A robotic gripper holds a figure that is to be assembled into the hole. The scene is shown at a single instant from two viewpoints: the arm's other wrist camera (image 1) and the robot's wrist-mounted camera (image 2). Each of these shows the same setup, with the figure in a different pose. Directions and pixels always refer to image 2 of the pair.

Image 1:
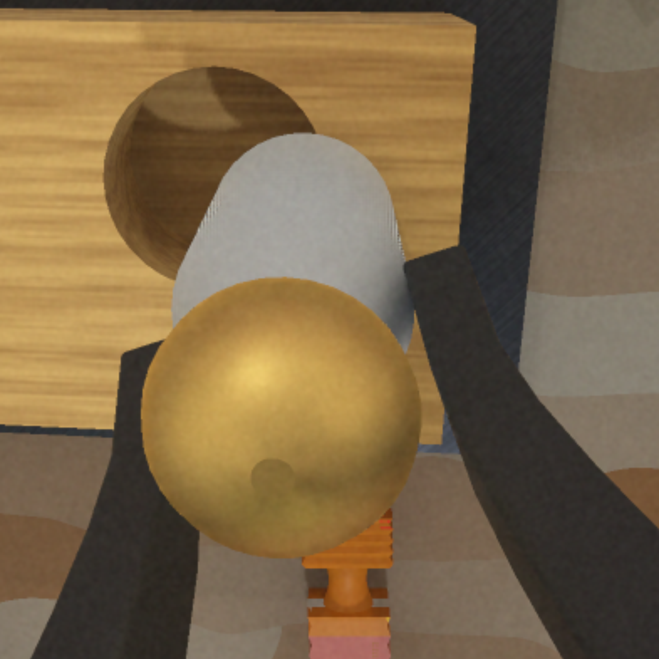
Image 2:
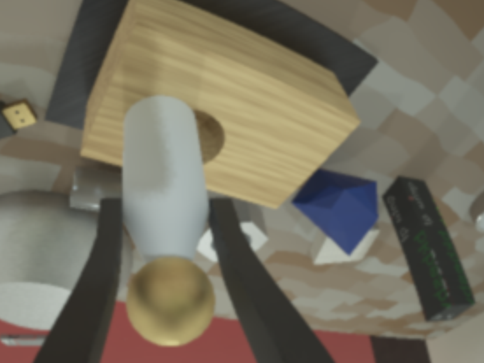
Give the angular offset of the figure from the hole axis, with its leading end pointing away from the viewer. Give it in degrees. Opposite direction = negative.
0
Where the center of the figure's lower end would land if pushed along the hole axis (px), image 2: (159, 121)
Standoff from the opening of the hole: 1.1 mm

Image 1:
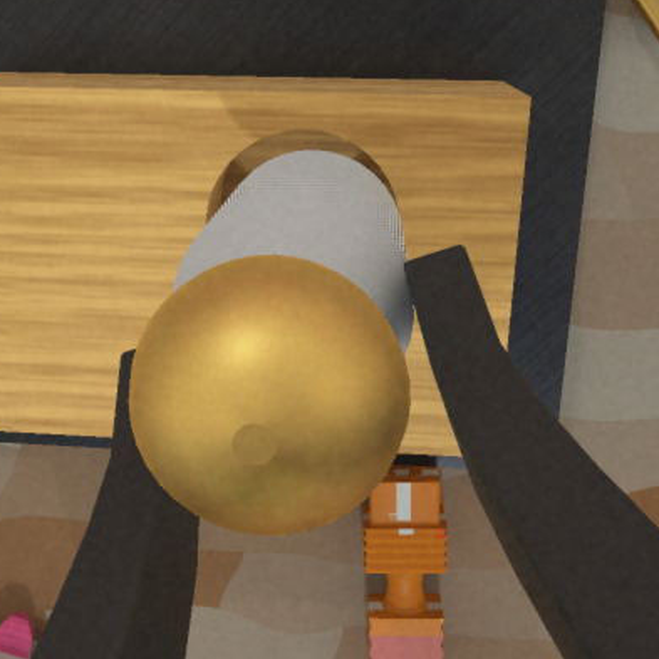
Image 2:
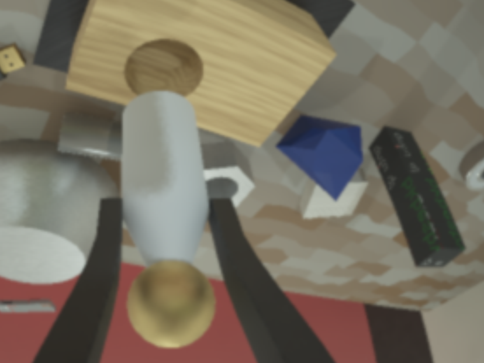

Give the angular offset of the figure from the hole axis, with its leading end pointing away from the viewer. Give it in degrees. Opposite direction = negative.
-2
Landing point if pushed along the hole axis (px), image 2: (155, 76)
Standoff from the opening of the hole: 24.2 mm

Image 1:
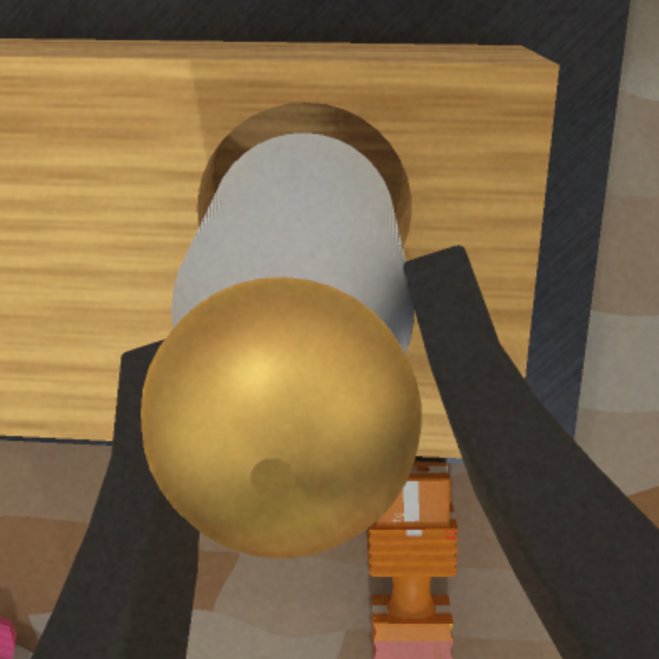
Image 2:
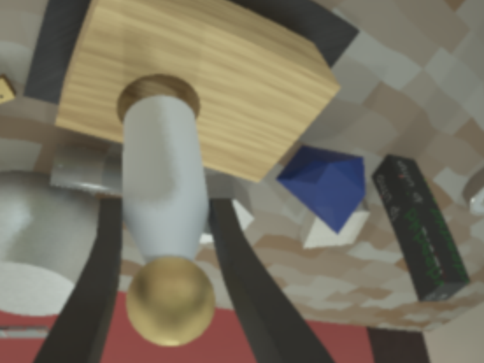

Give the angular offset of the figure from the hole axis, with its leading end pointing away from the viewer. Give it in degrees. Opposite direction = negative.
0
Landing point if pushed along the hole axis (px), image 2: (158, 108)
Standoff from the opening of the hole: 8.4 mm
